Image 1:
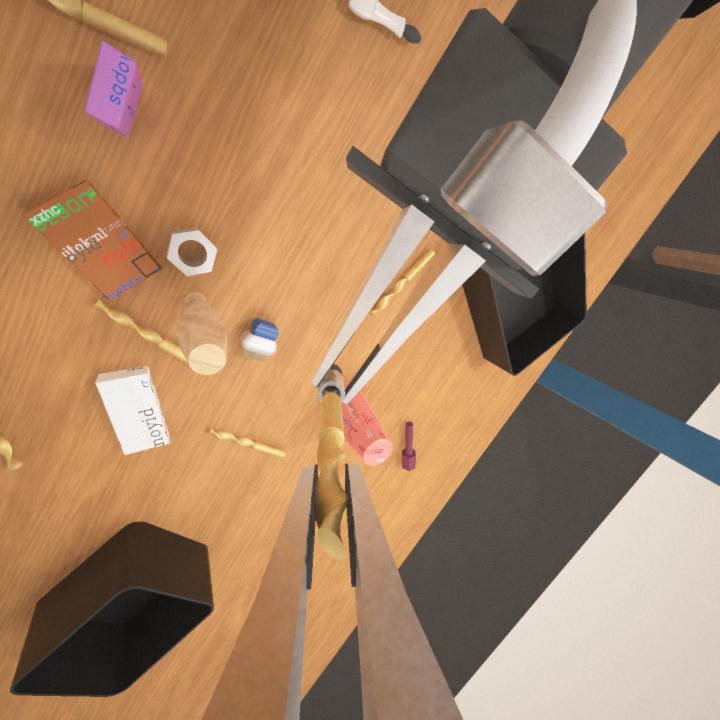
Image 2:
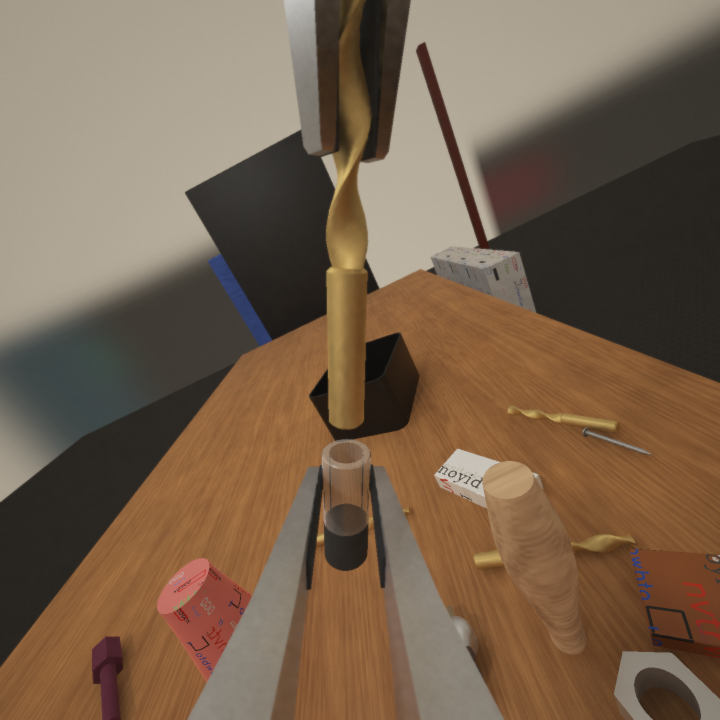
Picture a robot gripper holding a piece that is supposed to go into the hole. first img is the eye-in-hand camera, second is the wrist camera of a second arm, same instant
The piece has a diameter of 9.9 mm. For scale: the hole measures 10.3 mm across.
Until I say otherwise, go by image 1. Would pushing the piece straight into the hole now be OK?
Yes. It's lined up and straight, so push it straight in.

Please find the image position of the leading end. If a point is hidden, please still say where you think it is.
[331, 401]

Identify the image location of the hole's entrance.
[331, 394]

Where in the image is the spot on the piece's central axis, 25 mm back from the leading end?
[331, 421]

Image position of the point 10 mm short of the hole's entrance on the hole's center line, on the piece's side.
[331, 401]

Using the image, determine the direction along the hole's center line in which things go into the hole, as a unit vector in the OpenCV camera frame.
[-0.08, -0.23, 0.97]

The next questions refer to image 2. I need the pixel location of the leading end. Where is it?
[346, 422]

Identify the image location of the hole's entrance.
[346, 452]

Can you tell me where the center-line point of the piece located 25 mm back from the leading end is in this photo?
[346, 338]

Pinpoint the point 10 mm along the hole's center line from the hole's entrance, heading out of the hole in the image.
[346, 423]

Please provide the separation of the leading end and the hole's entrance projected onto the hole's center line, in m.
0.0103

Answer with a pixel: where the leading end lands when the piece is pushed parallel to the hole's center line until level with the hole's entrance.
[346, 452]

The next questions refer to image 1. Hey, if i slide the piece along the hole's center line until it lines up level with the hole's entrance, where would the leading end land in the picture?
[331, 394]
